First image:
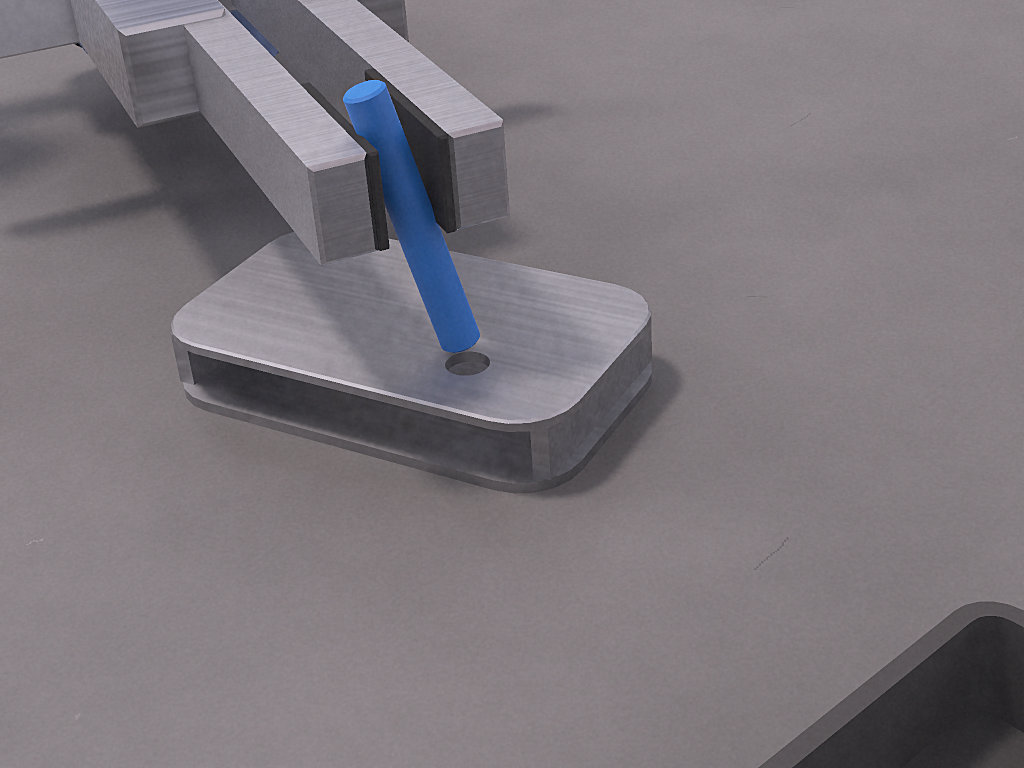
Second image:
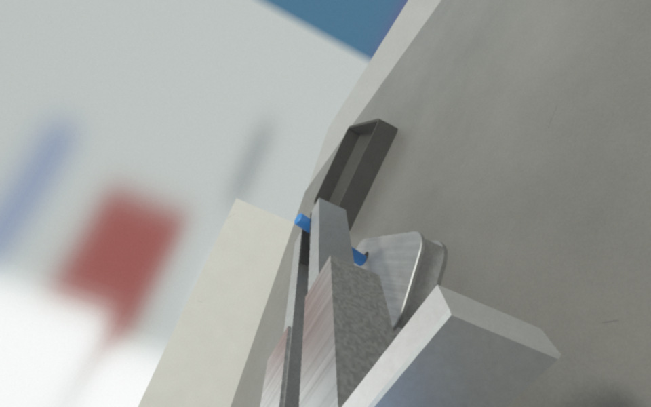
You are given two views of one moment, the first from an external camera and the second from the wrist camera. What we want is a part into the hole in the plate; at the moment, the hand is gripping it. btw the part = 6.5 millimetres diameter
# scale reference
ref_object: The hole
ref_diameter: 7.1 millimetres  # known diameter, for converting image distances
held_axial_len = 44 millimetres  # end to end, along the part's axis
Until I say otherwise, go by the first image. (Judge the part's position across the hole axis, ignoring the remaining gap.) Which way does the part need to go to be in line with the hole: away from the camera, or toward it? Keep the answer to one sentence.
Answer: It needs to go toward the camera.
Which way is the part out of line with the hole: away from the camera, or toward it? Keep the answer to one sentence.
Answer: It is out of line away from the camera.
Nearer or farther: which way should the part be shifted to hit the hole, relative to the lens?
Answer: Nearer
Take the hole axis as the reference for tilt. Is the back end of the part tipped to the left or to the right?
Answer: left
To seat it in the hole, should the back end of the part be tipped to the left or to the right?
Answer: right
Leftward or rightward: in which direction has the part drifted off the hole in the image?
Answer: Leftward
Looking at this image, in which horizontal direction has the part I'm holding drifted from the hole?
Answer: To the left.
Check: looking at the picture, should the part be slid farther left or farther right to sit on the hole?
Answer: Farther right
